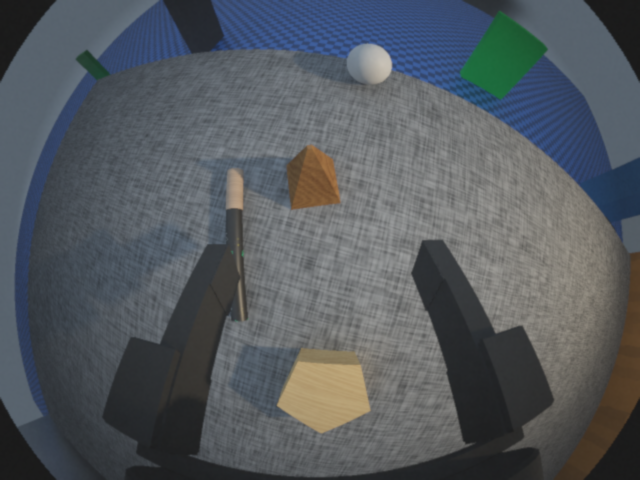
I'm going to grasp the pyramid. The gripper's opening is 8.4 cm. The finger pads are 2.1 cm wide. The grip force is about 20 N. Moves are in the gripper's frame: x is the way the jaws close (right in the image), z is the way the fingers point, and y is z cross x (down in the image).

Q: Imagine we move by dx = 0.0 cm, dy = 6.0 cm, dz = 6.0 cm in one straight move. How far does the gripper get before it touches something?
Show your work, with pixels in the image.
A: Path of the gripper's tip: (326, 260) to (323, 264)
Height above the table: 10.0 cm to 1.5 cm
Nothing is in the way.
Answer: All the way

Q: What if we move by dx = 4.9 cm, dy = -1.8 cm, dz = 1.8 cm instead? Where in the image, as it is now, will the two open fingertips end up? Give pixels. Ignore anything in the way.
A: (339, 204) and (484, 208)

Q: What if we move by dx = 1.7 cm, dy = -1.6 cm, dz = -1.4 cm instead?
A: (256, 256) and (470, 250)

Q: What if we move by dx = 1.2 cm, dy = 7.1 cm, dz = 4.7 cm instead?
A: (287, 286) and (388, 283)

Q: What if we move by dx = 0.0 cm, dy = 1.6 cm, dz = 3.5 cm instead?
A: (256, 241) and (391, 239)

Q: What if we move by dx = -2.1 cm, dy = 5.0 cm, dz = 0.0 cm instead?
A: (227, 318) and (361, 319)

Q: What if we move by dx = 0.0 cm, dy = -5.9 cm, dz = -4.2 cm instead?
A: (112, 180) and (538, 176)

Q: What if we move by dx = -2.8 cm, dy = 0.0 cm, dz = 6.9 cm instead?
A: (226, 197) and (342, 192)

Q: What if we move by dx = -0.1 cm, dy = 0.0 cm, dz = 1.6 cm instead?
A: (241, 240) and (404, 237)
